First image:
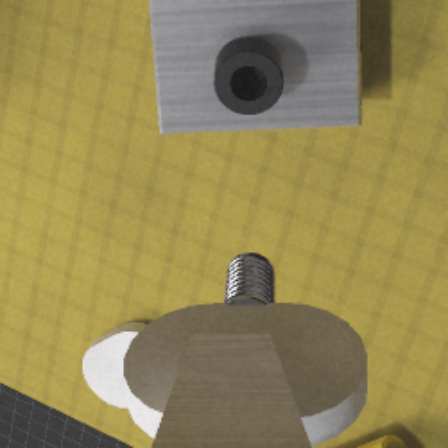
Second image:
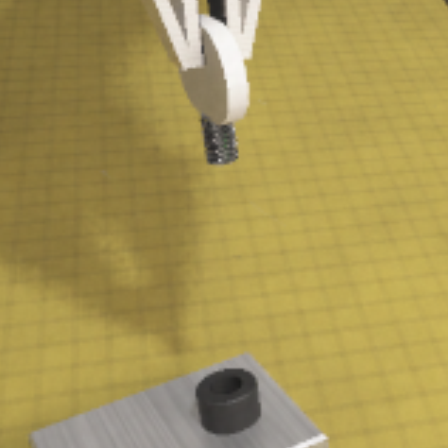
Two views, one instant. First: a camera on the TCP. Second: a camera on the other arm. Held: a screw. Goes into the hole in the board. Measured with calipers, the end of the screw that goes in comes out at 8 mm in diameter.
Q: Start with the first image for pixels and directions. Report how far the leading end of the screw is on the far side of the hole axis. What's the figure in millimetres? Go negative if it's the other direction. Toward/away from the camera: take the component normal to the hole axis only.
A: 7.5
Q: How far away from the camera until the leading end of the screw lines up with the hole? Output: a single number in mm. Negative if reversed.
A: -7.5
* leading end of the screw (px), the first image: (251, 272)
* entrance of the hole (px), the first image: (248, 83)
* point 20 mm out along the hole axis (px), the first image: (248, 122)
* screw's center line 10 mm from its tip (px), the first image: (248, 311)
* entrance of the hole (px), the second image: (226, 384)
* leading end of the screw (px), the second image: (222, 159)
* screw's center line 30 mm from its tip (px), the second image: (205, 39)
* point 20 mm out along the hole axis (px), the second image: (215, 317)
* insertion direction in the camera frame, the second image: [0.07, 0.94, 0.32]
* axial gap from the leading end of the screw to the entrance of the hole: 60.4 mm
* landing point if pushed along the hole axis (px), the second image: (252, 374)
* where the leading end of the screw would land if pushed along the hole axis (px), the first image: (250, 113)
